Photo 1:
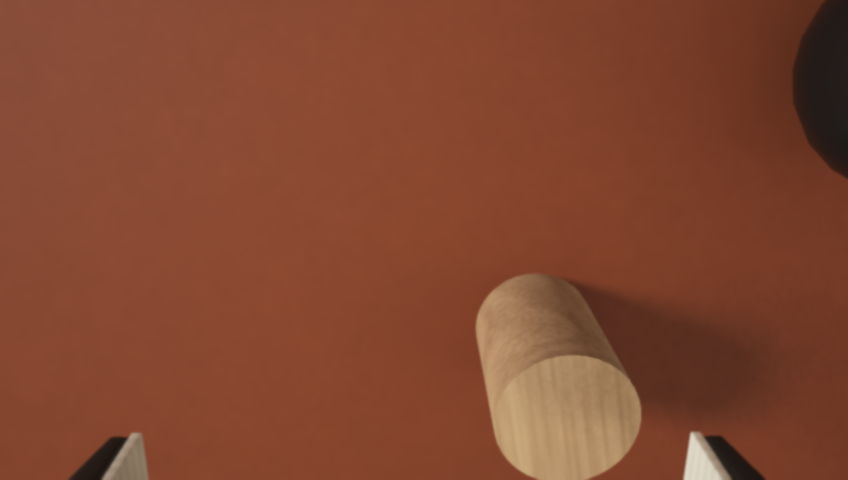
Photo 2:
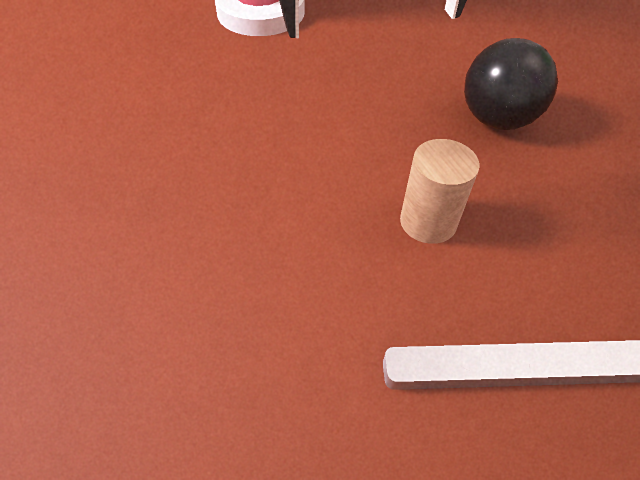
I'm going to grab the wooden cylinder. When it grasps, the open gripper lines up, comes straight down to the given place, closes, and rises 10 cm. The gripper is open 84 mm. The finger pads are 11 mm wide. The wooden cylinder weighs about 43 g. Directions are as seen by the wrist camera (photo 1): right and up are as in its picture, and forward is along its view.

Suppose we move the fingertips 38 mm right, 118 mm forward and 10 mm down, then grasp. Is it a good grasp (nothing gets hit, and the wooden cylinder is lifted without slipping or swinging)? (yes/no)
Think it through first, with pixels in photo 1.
Open fingertips: [408, 377] and [668, 377]
Their height above the table: 22 mm
Way in: clear.
The fingers overlap it by 36 mm from their tips.
Width at the pads: 38 mm
Once gripped, the pads press on it about 5° from head-on.
Weight: about 43 g
Center of mass: [548, 368], 8 mm horizontally from the middle of where it's gripped
The pads can hold that.
Answer: yes

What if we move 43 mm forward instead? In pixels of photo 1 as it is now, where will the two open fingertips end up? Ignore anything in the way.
[225, 398] and [612, 398]
